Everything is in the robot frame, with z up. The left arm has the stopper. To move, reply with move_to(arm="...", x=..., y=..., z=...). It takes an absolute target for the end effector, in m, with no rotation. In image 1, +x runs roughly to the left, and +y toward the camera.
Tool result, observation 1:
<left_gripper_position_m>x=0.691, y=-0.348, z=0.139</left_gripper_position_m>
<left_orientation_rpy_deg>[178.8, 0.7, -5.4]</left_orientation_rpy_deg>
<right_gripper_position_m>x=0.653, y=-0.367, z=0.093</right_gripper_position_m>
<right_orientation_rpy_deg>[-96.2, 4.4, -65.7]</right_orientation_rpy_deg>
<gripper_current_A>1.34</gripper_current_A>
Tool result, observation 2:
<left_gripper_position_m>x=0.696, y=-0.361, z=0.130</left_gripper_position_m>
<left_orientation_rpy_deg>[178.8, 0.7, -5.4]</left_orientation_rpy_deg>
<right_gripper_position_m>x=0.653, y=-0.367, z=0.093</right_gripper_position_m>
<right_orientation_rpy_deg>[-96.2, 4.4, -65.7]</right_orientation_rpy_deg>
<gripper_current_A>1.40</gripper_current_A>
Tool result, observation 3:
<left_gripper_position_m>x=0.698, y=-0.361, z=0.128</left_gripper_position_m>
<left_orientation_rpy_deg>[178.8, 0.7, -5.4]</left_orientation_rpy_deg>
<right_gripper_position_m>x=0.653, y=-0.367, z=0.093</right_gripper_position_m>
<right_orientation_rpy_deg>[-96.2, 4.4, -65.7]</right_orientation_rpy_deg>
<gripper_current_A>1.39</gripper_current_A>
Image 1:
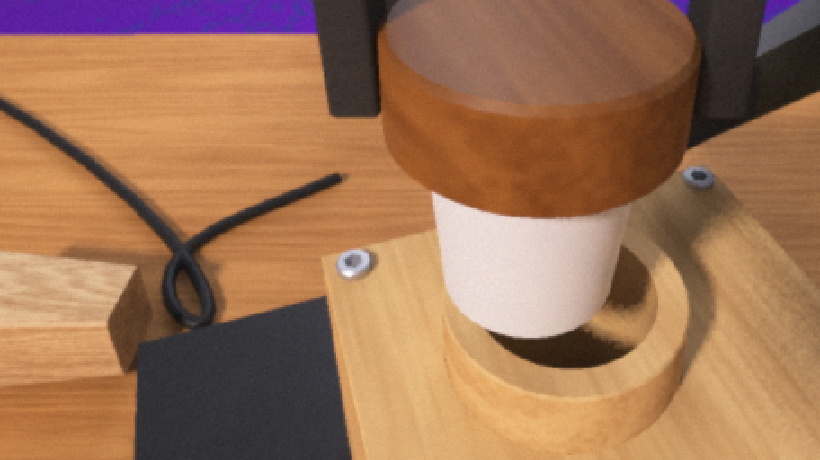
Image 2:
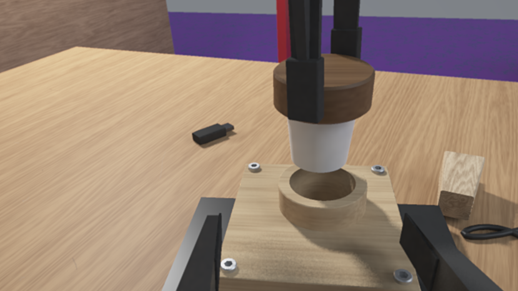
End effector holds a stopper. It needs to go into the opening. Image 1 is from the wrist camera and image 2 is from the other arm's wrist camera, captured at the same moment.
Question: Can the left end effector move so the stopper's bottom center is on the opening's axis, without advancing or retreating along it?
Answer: move_to(arm="left", x=0.691, y=-0.365, z=0.128)

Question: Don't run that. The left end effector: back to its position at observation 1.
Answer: move_to(arm="left", x=0.691, y=-0.348, z=0.139)
